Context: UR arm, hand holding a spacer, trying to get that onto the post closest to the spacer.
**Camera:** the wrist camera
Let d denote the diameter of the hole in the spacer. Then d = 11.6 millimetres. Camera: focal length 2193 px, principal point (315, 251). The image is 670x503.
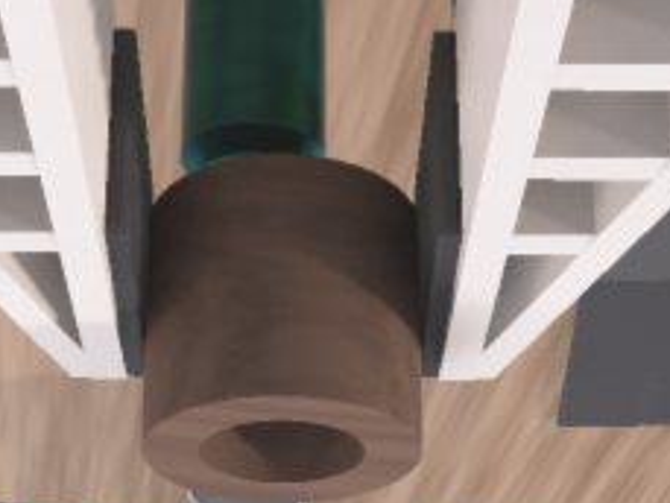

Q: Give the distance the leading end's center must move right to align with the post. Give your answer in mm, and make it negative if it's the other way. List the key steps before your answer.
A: Leading end at (283, 218), post at (253, 178)
Gap along the axis ≈ 5.1 mm
Pushed straight on, it lands at (284, 159)
Its miss has a component of 30.9 px right
Scale that way ≈ 13.28 px/mm
Offset = 30.9 / 13.28 = 2.3 mm
Final answer: -2.3
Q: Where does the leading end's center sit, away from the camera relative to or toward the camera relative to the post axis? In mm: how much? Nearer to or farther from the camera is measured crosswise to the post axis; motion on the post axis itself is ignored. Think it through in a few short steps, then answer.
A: Leading end at (283, 218), post at (253, 178)
Gap along the axis ≈ 5.1 mm
Pushed straight on, it lands at (284, 159)
Its miss has a component of 19.8 px toward the camera
Scale that way ≈ 6.57 px/mm
Offset = 19.8 / 6.57 = 3.0 mm
Final answer: toward, 3.0 mm
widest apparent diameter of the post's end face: 105 px
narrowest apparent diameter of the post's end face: 51 px
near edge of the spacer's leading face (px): (285, 151)
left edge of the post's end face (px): (200, 178)
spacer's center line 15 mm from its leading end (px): (282, 405)
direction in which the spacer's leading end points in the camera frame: [0.00, -0.89, 0.46]
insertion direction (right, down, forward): [0.00, -0.89, 0.46]
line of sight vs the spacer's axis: 62 degrees
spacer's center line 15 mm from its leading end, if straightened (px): (282, 405)
